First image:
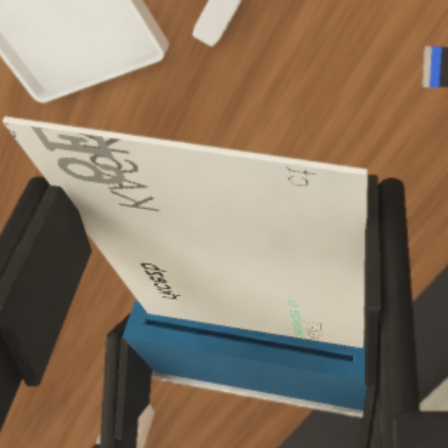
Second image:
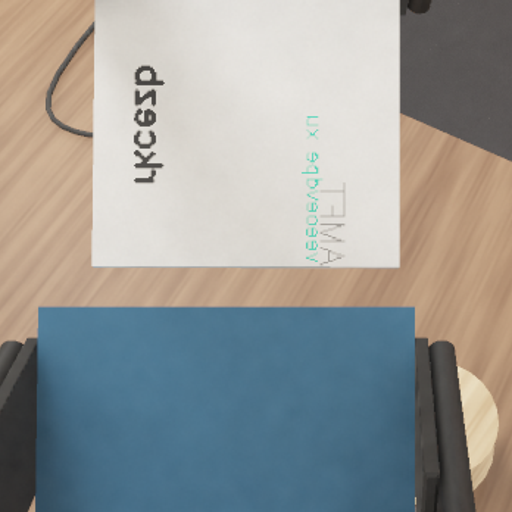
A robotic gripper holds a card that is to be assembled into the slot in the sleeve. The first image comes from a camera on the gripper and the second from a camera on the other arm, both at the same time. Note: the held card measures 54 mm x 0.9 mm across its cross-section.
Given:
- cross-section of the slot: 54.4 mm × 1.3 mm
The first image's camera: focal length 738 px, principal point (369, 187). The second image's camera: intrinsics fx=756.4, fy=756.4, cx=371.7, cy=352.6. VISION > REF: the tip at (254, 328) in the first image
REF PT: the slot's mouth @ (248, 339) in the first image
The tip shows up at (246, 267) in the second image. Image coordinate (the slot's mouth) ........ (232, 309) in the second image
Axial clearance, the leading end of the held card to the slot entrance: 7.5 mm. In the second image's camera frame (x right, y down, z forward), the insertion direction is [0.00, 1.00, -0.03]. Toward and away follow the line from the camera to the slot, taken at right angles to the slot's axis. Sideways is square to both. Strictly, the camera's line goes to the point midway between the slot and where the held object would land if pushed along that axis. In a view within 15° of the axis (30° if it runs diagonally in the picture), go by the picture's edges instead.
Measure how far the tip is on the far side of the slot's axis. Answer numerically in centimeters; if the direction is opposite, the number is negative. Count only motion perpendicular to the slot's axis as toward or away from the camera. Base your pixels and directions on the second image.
0.0
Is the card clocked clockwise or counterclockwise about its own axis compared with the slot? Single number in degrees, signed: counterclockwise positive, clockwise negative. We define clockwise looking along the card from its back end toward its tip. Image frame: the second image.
1
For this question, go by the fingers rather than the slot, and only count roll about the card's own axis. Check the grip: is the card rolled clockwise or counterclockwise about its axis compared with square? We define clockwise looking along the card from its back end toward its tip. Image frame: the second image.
clockwise
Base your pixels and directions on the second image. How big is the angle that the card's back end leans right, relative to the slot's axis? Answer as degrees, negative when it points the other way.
0
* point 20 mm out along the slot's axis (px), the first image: (237, 313)
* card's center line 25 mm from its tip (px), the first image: (240, 293)
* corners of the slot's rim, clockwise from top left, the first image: (150, 319), (349, 354), (348, 359), (149, 323)
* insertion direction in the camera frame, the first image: [-0.01, 0.48, 0.88]
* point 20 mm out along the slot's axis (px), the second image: (232, 196)
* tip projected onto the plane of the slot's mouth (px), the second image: (246, 310)
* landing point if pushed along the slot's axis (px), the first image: (258, 338)
